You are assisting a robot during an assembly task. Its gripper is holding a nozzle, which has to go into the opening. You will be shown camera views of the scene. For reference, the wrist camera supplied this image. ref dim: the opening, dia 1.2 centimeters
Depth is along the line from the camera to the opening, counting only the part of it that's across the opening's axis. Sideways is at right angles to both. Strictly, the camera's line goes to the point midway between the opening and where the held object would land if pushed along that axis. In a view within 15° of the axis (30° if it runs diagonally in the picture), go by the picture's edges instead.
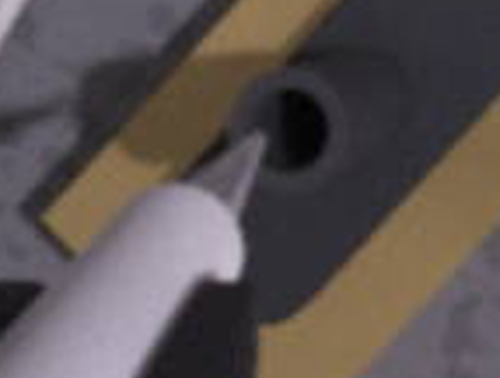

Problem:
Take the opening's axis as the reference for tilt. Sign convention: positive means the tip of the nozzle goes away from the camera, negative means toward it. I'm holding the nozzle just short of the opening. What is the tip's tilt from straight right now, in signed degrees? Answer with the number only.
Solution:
2

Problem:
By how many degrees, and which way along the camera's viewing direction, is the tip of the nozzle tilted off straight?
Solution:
2° away from the camera

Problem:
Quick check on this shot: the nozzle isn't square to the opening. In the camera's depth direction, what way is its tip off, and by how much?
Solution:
Away from the camera, 2°

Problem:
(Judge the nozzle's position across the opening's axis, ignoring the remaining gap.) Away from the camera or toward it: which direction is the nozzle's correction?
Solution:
Away from the camera.

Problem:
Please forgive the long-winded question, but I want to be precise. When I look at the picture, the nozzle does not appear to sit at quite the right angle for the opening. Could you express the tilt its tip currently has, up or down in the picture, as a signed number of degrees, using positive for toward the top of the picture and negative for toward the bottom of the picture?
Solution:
+11°

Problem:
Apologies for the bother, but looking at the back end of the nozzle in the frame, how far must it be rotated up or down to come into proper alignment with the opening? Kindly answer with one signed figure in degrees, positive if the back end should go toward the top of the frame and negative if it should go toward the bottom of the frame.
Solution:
+11°

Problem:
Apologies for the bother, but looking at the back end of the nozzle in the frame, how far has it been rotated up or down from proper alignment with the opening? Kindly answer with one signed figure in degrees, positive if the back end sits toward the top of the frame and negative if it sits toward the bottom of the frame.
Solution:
-11°
